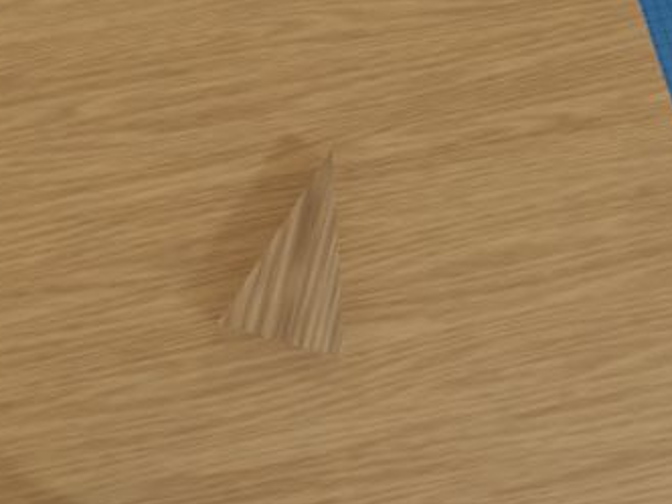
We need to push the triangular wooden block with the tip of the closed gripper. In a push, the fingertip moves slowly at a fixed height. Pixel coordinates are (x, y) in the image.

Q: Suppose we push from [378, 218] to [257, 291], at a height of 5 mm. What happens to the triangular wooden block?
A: It slides, and turns counterclockwise by about 35° (seen from above).
